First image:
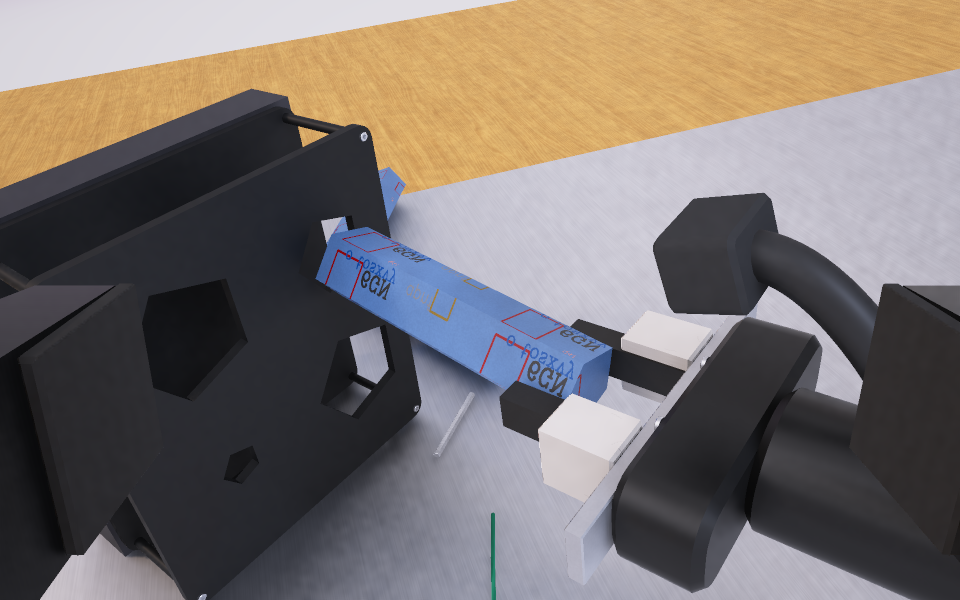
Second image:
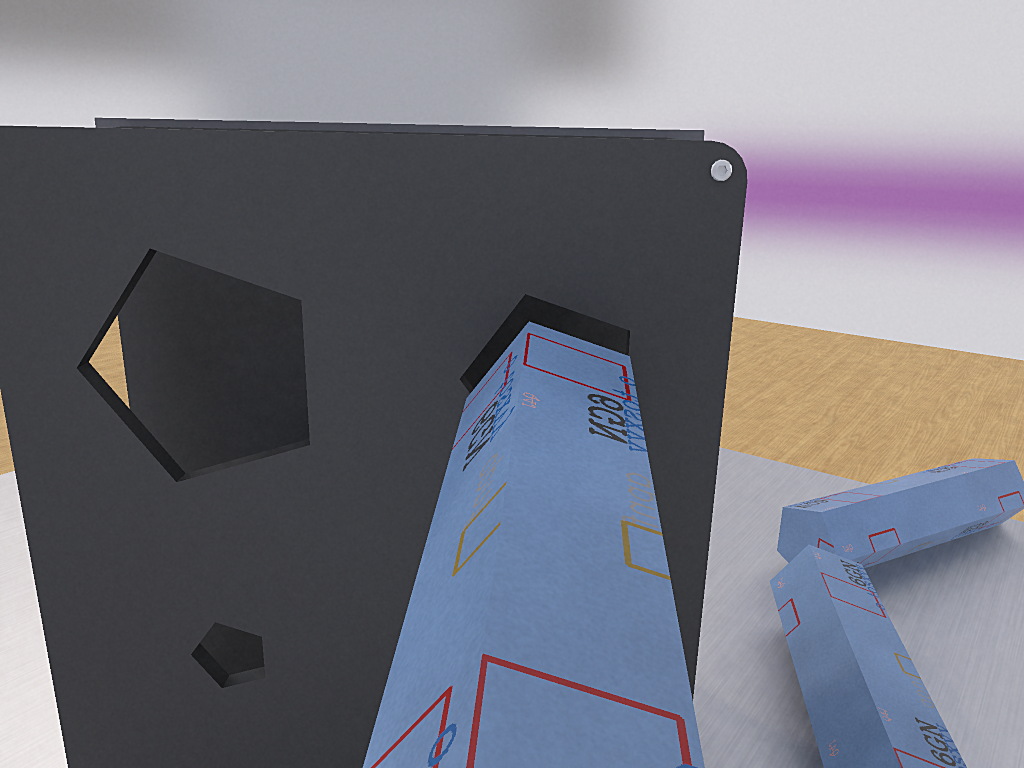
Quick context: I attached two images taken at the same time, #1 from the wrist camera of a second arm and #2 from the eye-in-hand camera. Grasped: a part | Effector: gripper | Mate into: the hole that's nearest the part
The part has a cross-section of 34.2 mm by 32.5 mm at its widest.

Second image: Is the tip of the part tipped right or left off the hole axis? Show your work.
Tip at (554, 402)
50 mm back along its center line: (548, 542)
If it were straight, that would be at (560, 511)
The difference has a component of 14.1 px left
At about 6.83 px/mm, that's 14.1 / 6.83 = 2.1 mm
Its tail end leans asin(2.1 / 50) = 2° that way, so its tip points right
Final answer: right
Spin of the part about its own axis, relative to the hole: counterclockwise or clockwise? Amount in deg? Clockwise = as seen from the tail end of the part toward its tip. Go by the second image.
0°
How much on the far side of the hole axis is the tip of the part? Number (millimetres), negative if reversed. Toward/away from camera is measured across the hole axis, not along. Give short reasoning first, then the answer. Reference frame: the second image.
The second image: tip at (554, 402), hole at (551, 381)
The first image: tip at (346, 260), hole at (331, 252)
Let g be the gap along the axis, d the offset away from the second image's camera, and s the offset to the right in the second image
s ≈ 0.3 mm
In the second image it looks 4.2 mm out along the axis: 0.29 g + 0.96 d = 4.2
In the first image it looks 7.3 mm out along the axis: 0.71 g + 0.53 d + 0.47 s = 7.3
Solving: g = 8.8 mm, d = 1.7 mm
Final answer: 1.7
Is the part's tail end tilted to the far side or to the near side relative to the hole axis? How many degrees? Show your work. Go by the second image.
If it were straight, the part would be seen about 19° from end-on
It's seen about 25° from end-on
Its tail end leans 25 - 19 = 6° to the far side, so its tip points to the near side
Final answer: far side, 6°
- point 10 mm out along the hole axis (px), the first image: (346, 258)
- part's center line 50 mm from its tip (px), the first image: (427, 303)
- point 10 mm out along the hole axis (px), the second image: (552, 396)
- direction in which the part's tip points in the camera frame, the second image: [0.07, -0.40, 0.91]
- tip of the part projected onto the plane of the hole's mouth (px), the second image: (553, 388)
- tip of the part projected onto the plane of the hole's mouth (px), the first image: (332, 255)
